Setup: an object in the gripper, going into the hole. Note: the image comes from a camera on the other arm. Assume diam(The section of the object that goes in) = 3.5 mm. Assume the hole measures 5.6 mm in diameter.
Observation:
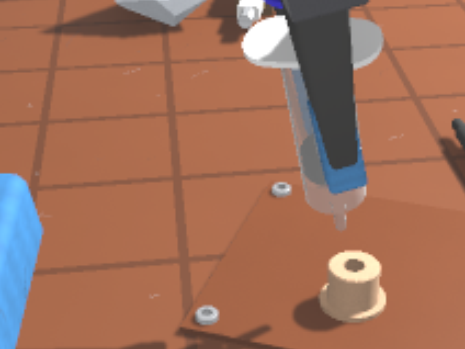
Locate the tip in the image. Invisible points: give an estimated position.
[341, 227]

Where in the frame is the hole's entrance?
[354, 265]

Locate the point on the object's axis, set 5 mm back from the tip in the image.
[339, 213]

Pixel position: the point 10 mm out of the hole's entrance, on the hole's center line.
[355, 233]

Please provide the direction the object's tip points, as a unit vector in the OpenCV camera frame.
[0.14, 0.69, 0.71]

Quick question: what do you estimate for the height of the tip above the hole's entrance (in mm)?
11.7

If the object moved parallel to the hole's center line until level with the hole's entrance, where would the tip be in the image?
[340, 264]

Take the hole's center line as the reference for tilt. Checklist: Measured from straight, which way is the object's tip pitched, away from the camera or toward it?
The tip is pitched 12° away from the camera.

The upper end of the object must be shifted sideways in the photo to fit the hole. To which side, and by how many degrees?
Right, 8°

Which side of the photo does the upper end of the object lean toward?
The left.

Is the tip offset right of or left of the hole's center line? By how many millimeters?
3.6 mm left

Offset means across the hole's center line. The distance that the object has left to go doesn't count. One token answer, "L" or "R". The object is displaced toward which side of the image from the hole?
L
